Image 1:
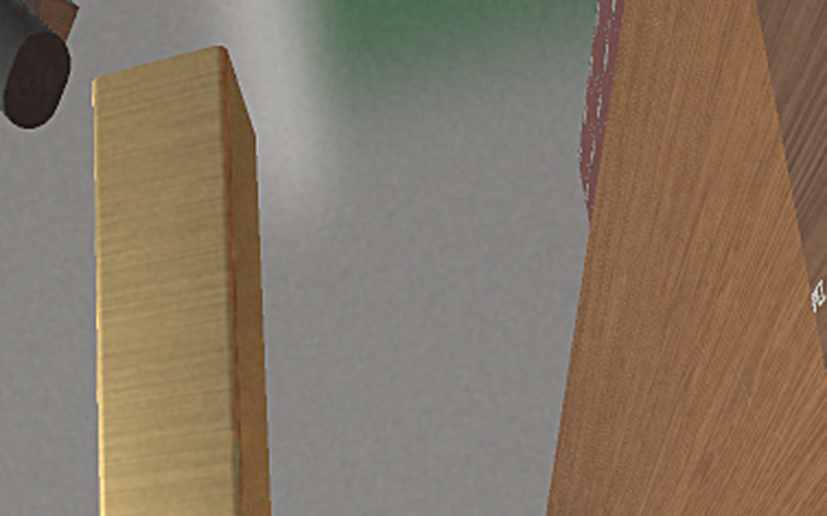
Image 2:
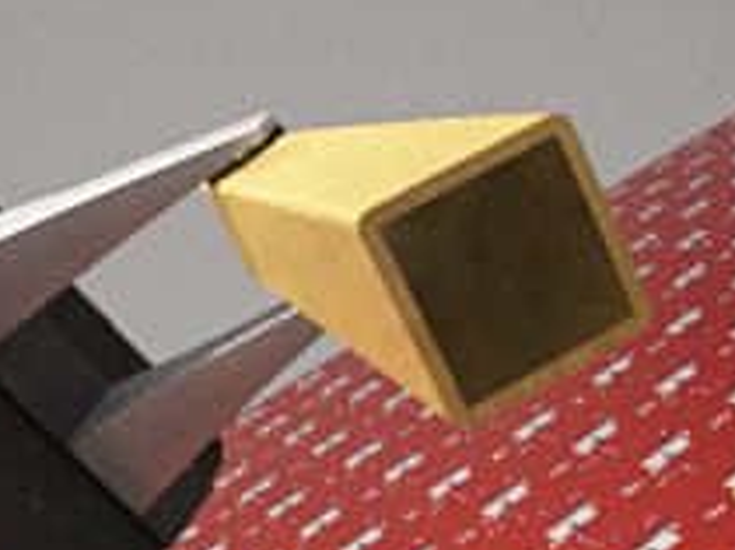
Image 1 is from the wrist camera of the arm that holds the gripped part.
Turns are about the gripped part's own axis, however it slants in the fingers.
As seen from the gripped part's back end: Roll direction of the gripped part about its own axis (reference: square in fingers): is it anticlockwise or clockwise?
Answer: Anticlockwise

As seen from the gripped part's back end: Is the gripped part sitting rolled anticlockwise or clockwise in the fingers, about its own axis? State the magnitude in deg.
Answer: 14° anticlockwise
